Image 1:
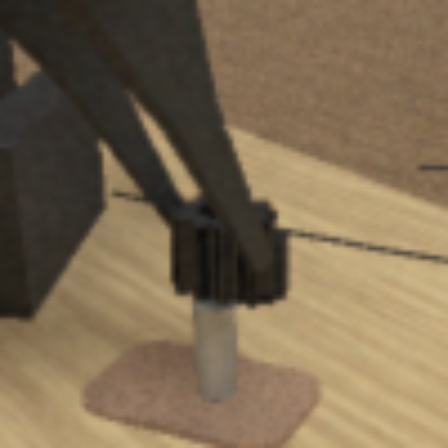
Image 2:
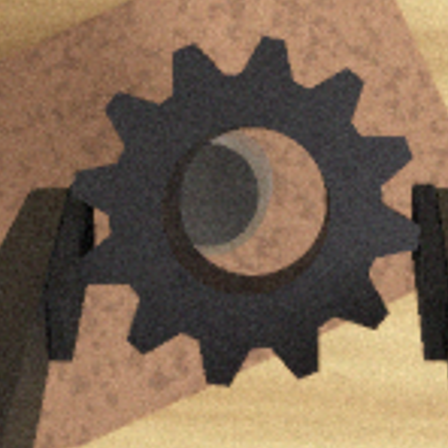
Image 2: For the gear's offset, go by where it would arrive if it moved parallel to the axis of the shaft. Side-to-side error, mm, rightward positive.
4.8 mm
